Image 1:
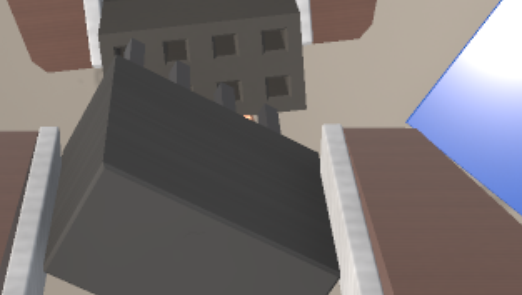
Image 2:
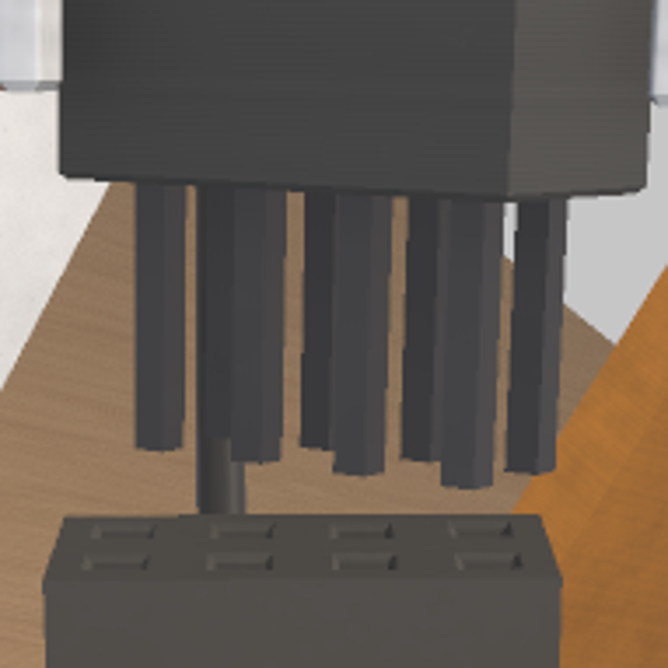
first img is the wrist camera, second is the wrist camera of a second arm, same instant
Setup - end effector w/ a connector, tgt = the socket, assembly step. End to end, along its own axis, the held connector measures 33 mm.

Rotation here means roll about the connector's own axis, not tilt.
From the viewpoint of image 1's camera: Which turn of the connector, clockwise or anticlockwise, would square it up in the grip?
anticlockwise
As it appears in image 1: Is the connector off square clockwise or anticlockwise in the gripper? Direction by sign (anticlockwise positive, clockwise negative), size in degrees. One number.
-29
